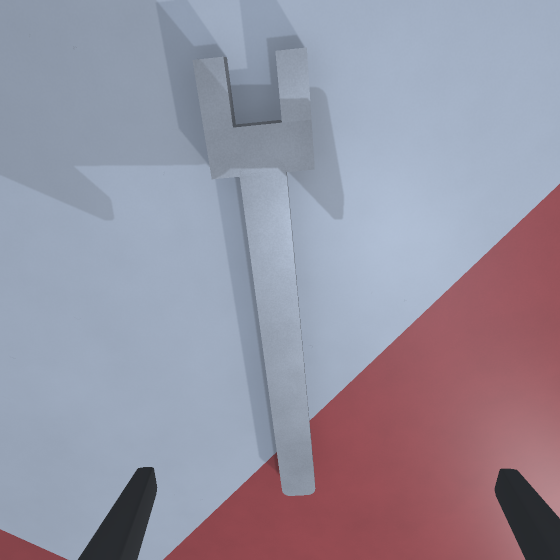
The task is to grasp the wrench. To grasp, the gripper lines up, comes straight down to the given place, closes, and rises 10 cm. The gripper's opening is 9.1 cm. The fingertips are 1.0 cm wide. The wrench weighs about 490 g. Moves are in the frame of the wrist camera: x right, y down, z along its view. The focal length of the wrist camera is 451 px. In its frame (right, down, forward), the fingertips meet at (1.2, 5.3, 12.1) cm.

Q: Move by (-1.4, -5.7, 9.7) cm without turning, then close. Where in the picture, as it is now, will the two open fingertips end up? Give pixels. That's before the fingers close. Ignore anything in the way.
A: (182, 272) and (371, 271)

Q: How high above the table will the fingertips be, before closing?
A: 0.3 cm

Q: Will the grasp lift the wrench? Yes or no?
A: Yes

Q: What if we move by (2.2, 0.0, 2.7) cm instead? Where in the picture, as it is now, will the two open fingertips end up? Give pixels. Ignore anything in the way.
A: (245, 441) and (524, 442)

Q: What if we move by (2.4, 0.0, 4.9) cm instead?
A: (254, 421) and (498, 421)

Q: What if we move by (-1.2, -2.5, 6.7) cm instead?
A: (170, 347) and (389, 347)

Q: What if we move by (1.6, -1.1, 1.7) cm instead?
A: (224, 418) and (524, 419)

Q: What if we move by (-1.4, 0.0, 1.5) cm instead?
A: (122, 456) and (425, 457)

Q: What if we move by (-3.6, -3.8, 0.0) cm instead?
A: (22, 335) and (361, 335)

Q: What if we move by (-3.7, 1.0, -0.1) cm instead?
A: (15, 518) and (357, 520)
